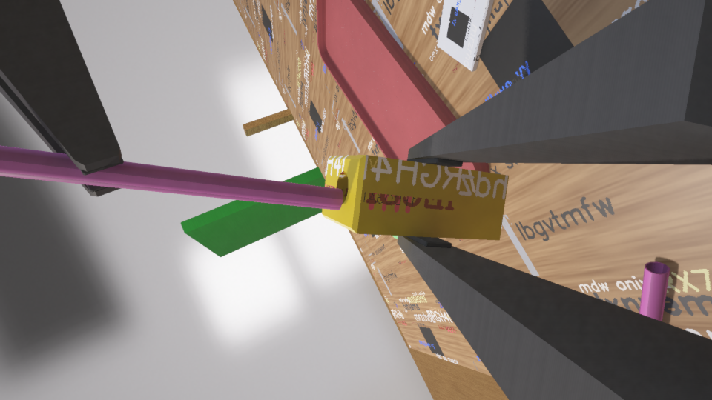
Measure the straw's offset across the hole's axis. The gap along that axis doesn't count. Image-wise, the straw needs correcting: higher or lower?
Higher
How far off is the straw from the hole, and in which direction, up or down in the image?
4.4 mm down
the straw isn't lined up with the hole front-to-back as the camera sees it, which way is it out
forward, toward the camera
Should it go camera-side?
No.
